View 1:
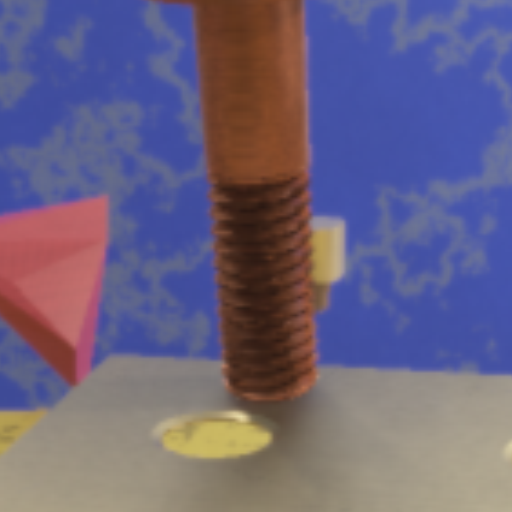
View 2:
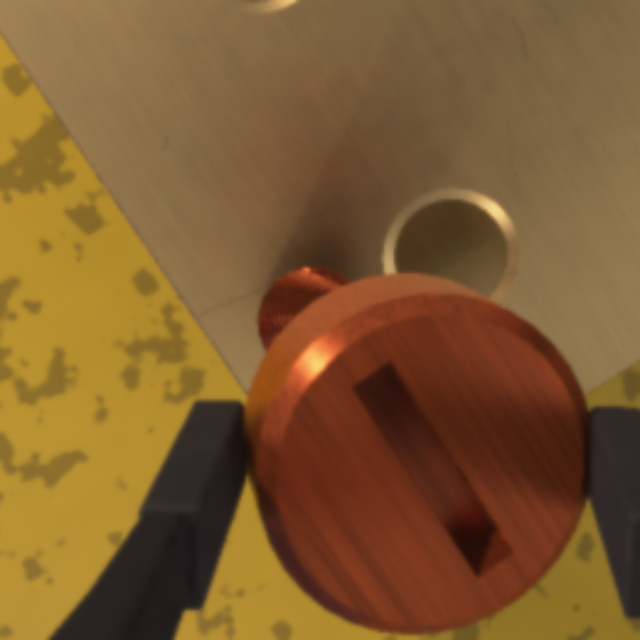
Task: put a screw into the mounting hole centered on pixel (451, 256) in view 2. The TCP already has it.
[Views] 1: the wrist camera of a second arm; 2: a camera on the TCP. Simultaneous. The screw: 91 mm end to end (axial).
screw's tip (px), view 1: (270, 382)
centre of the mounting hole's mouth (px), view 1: (216, 433)
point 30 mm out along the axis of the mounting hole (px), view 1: (210, 271)
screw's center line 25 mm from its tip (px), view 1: (263, 262)
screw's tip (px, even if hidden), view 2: (310, 319)
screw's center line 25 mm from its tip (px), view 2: (333, 347)
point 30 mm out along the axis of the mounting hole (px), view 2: (478, 293)
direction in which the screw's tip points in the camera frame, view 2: [-0.23, -0.08, 0.97]
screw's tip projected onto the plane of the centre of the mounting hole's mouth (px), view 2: (310, 318)
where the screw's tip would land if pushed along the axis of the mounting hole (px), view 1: (270, 388)
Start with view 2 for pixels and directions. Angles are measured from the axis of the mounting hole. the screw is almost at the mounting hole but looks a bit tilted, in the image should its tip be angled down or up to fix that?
its tip should be angled up.
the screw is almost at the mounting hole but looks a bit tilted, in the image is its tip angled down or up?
its tip is angled down.
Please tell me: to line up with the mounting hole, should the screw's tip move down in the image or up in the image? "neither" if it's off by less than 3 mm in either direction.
up
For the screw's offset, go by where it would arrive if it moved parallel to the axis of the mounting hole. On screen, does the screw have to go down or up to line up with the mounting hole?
Up
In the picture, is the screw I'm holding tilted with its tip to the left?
Yes
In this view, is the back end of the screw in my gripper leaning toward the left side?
No
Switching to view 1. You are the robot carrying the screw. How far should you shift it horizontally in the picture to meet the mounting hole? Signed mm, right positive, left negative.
-10.9 mm
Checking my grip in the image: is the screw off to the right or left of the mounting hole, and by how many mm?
Right, 10.9 mm
